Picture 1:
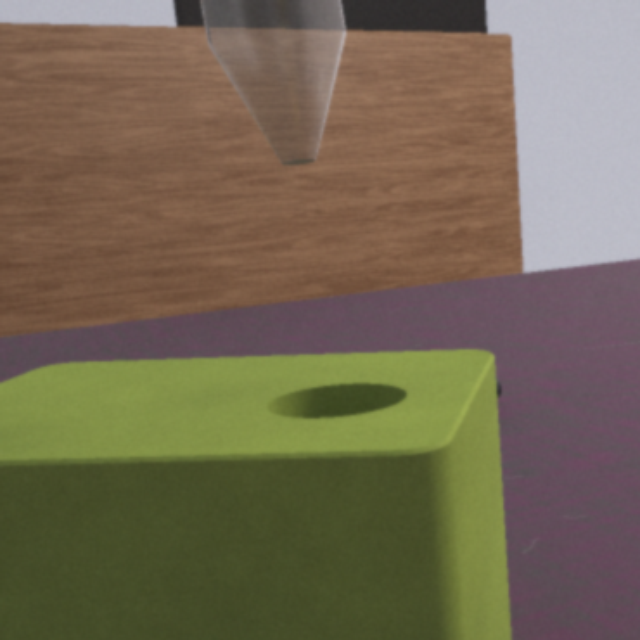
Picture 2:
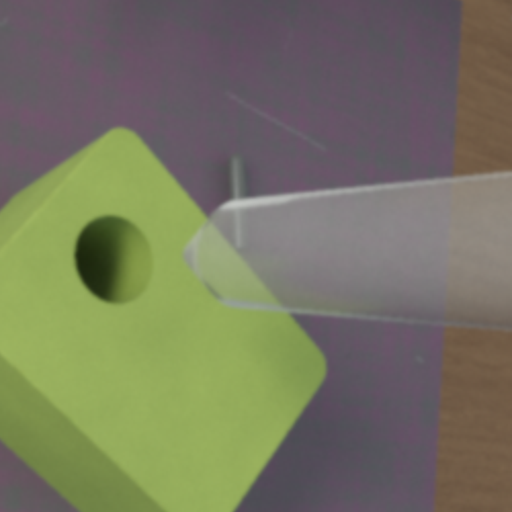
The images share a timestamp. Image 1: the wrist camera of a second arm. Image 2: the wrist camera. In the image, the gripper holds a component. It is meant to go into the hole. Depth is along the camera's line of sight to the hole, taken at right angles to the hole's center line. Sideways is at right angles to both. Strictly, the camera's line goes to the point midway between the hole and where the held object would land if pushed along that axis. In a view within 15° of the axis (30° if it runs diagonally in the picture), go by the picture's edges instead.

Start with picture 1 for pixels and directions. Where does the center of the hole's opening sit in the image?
[337, 399]
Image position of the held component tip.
[299, 162]
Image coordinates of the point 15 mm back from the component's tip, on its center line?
[281, 56]
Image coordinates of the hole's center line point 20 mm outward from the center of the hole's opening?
[324, 265]
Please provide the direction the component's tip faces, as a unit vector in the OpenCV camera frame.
[0.15, 0.98, 0.11]
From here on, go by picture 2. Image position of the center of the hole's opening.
[114, 259]
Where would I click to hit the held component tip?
[193, 254]
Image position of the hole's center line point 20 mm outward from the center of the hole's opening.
[157, 242]
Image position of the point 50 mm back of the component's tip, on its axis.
[367, 253]
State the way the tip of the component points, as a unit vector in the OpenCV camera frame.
[-0.49, -0.17, 0.86]
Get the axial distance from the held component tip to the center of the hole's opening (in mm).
35 mm
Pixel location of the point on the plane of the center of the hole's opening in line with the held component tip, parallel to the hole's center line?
[113, 282]
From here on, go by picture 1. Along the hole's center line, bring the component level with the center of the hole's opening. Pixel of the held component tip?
[323, 393]
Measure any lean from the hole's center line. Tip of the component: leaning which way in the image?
Right
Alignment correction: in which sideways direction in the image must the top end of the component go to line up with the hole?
Right
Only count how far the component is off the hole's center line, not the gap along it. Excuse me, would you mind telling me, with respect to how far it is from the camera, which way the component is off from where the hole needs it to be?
Too far from the camera
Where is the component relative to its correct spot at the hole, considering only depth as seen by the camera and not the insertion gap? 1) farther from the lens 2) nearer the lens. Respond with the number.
1
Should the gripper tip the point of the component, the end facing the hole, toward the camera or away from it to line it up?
Away from it
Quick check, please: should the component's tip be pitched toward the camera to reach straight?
No
